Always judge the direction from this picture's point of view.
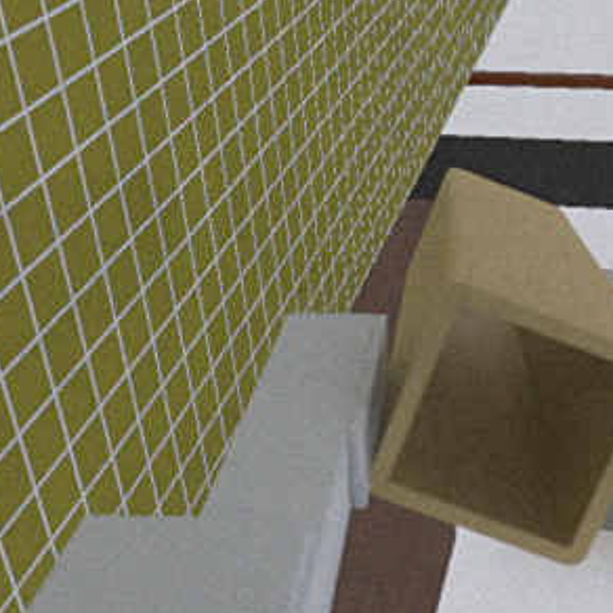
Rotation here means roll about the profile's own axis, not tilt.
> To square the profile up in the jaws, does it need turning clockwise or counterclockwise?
counterclockwise
